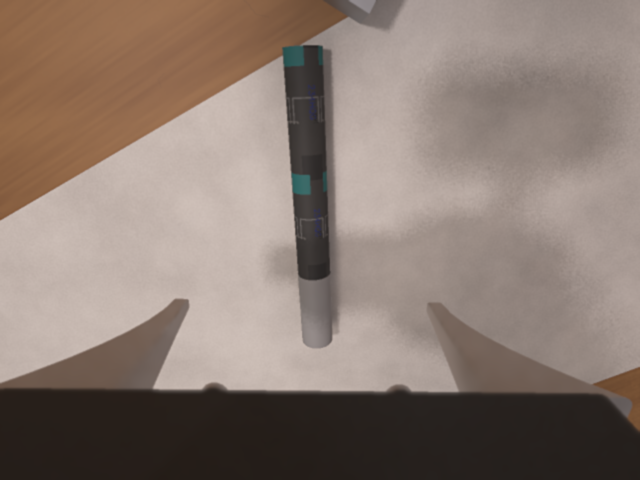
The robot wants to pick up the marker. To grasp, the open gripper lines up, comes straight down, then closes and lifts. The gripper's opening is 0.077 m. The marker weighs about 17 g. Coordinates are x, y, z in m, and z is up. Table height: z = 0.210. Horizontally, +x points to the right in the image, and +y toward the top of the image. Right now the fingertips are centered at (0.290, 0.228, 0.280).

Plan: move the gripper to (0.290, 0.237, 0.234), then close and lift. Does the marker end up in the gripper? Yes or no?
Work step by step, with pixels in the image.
Open fingertips: (219, 226) and (399, 229)
Their height above the table: 0.024 m
Way in: clear.
Between the pads: nothing. They close 0.007 m short of it.
Answer: No
